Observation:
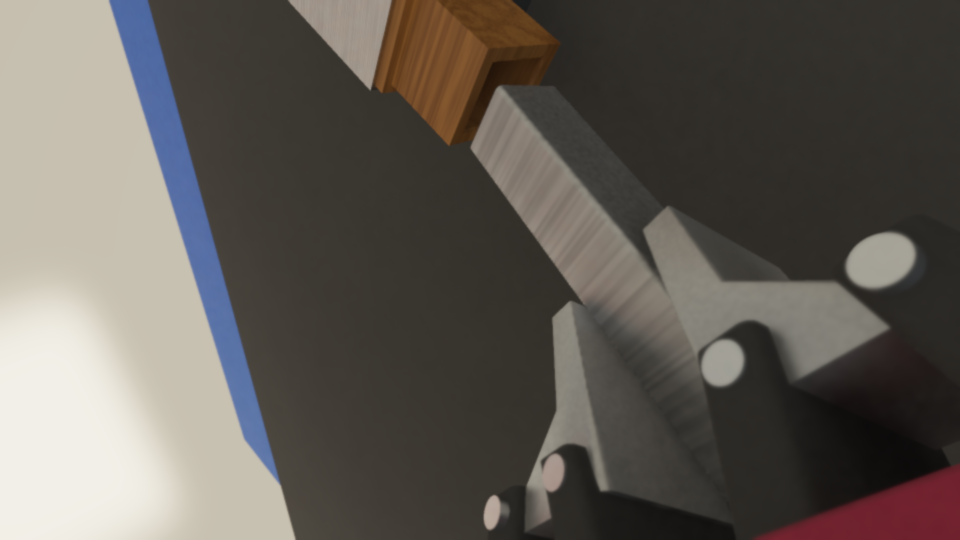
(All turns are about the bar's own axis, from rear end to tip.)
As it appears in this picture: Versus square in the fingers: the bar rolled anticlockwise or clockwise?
Anticlockwise
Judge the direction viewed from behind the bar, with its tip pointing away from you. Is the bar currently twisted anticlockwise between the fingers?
Yes
